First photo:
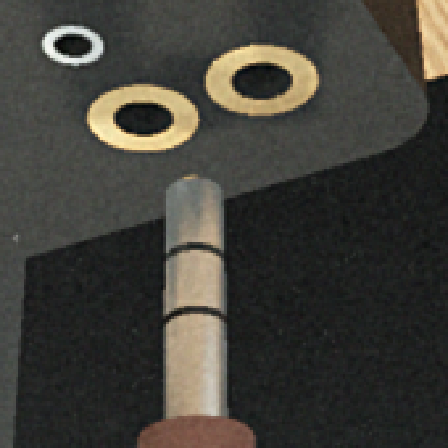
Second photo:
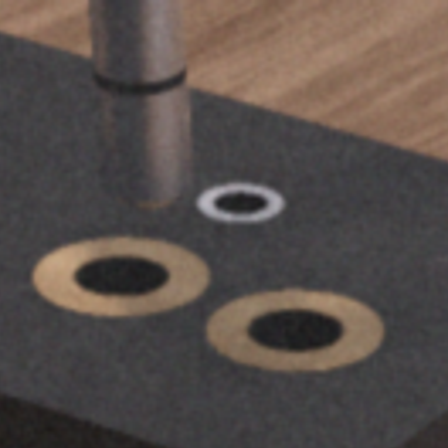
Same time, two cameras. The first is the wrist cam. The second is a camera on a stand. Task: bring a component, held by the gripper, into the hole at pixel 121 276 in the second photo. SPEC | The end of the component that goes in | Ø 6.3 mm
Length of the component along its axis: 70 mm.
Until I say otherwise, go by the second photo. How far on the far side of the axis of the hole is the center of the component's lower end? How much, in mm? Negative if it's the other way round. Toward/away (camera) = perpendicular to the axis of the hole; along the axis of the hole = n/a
-5.4
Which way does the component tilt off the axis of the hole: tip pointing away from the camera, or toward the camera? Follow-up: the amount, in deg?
1° away
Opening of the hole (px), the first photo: [143, 118]
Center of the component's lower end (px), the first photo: [194, 186]
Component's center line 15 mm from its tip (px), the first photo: [195, 306]
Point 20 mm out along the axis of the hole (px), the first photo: [140, 269]
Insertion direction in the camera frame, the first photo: [-0.05, -0.83, 0.56]
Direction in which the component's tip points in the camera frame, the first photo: [-0.06, -0.85, 0.53]
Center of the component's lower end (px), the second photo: [148, 194]
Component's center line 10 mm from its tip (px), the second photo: [139, 63]
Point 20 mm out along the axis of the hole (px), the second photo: [111, 17]
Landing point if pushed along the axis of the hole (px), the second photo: [152, 309]
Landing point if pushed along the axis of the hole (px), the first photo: [194, 120]
